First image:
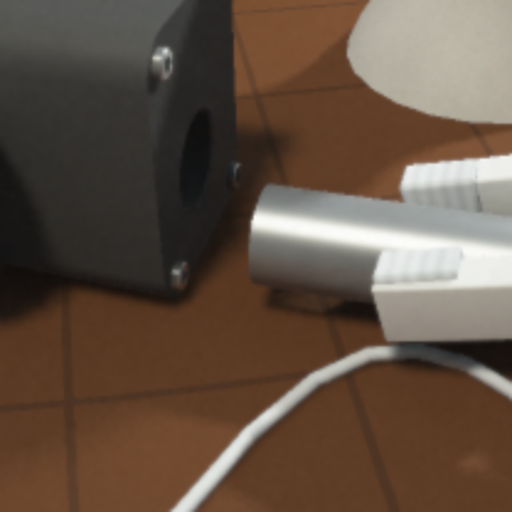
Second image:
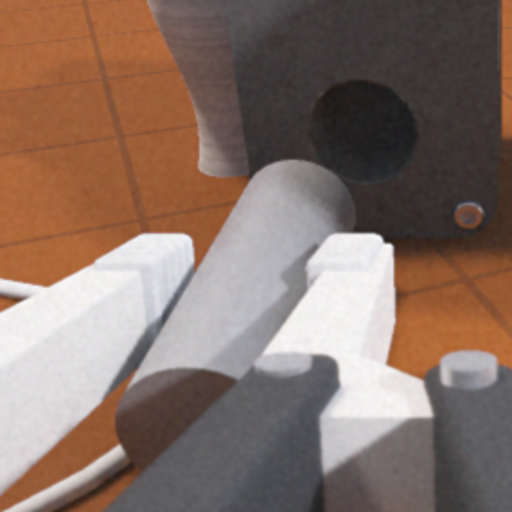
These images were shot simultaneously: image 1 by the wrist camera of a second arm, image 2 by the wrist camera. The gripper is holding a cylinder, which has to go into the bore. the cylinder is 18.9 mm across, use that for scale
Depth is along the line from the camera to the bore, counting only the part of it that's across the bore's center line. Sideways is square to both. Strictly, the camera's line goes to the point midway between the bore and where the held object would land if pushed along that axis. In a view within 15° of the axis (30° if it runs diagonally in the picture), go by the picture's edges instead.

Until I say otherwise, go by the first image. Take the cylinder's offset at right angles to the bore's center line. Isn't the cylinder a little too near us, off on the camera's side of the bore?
Yes
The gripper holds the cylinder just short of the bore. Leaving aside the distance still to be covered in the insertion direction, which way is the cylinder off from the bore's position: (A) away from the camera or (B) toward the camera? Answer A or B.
B
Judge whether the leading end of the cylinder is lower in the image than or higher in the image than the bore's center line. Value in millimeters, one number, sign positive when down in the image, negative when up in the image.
11.8
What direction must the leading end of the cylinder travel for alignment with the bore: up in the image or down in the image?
up
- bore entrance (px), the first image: (197, 160)
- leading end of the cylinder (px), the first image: (262, 234)
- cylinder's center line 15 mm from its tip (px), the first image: (341, 246)
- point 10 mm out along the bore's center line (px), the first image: (247, 168)
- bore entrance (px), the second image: (362, 133)
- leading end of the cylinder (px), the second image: (299, 211)
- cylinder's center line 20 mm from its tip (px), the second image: (272, 272)
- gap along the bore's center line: 15.4 mm
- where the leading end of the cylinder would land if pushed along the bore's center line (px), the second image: (316, 174)
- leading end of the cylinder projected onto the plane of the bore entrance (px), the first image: (184, 221)
